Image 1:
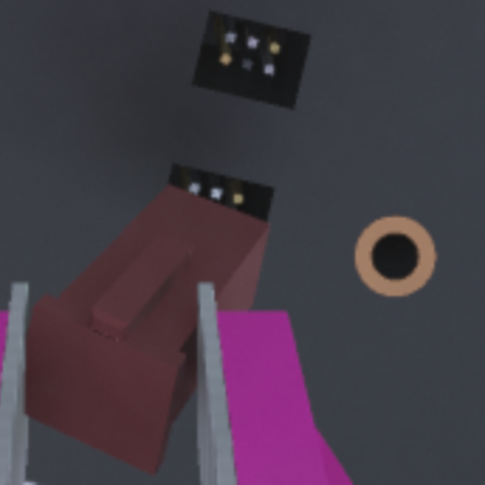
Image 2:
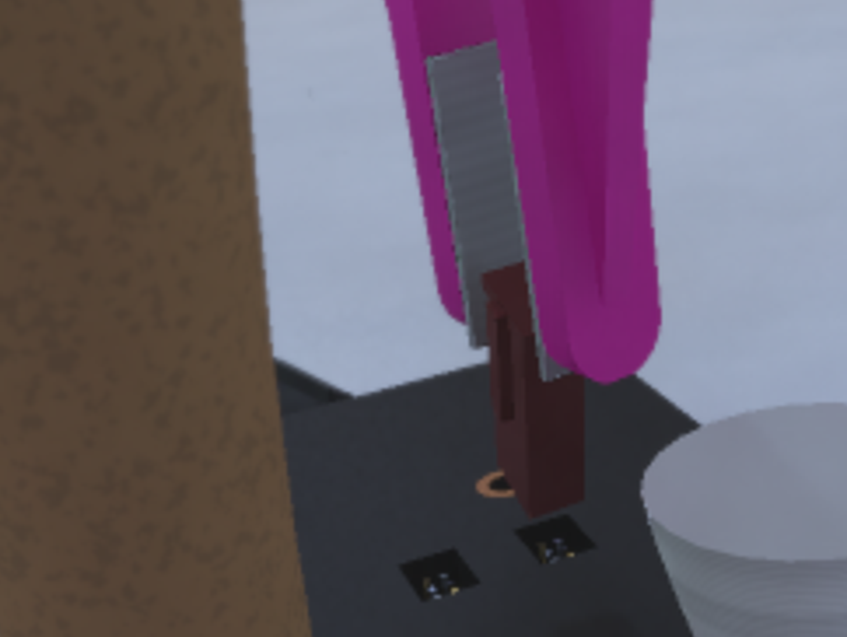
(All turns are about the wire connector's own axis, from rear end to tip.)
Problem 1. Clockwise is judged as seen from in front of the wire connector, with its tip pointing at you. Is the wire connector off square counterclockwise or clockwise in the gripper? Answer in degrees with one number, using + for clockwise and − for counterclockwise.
-14
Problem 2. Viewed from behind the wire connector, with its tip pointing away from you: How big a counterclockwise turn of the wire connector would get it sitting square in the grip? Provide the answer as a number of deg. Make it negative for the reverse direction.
14
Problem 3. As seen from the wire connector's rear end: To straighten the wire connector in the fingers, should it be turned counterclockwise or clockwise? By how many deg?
counterclockwise, 14°
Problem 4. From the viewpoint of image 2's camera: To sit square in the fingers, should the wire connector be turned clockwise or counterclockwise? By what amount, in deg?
counterclockwise, 14°
